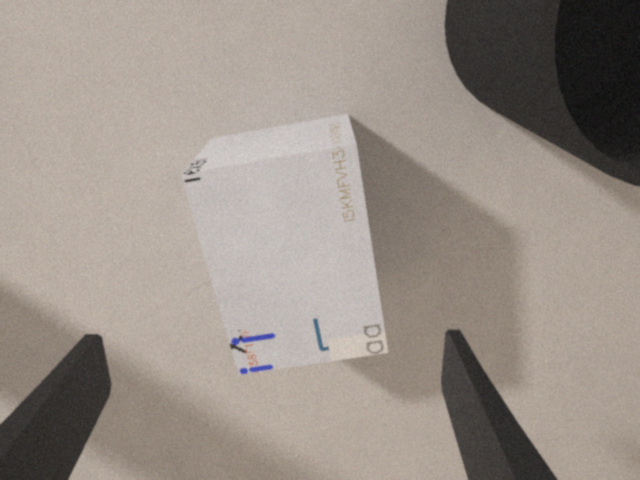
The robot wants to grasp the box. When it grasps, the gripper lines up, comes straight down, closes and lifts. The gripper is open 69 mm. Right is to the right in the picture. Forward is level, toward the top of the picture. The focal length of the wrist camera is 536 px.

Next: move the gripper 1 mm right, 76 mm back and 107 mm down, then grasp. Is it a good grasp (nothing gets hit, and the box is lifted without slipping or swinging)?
No
